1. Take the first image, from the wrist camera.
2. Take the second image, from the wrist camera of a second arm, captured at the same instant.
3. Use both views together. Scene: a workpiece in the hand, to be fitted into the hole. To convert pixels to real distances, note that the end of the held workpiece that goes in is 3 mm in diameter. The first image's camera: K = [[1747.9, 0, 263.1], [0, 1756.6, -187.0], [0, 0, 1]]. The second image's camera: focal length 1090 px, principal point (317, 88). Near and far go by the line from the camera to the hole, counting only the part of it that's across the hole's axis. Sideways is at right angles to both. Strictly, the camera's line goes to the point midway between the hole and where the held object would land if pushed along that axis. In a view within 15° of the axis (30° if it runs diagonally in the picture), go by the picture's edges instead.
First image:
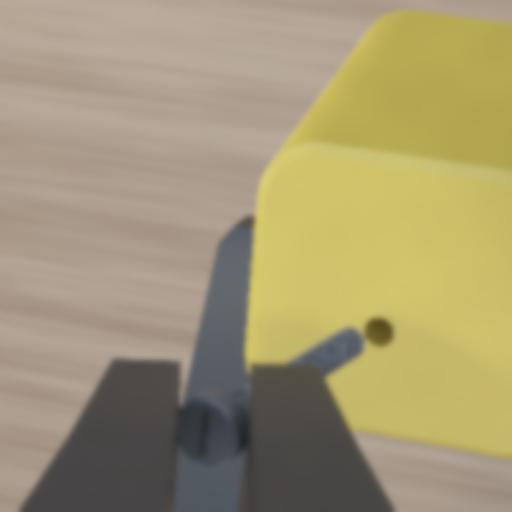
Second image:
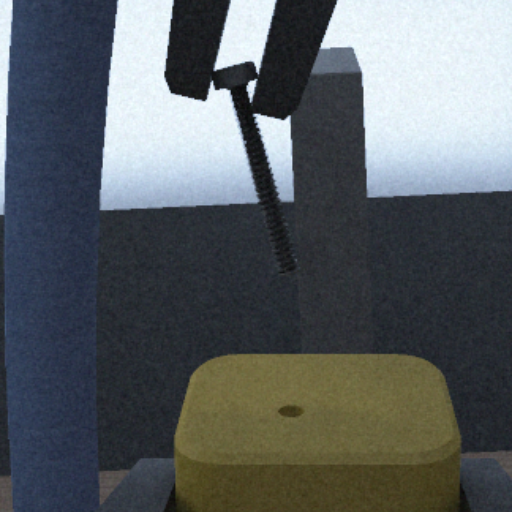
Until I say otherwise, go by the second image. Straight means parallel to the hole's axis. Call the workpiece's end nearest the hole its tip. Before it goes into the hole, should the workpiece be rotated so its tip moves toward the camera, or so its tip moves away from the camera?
It should be rotated so its tip moves away from the camera.
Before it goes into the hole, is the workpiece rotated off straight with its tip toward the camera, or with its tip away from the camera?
It's rotated with its tip toward the camera.
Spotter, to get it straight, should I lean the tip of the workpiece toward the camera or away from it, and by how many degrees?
Away from the camera, 6°
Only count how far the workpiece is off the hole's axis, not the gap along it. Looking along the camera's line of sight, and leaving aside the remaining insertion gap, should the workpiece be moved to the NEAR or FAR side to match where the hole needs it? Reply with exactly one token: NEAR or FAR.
NEAR
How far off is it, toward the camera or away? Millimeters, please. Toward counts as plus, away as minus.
-5.8 mm
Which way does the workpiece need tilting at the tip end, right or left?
Left
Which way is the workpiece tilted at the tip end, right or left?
Right
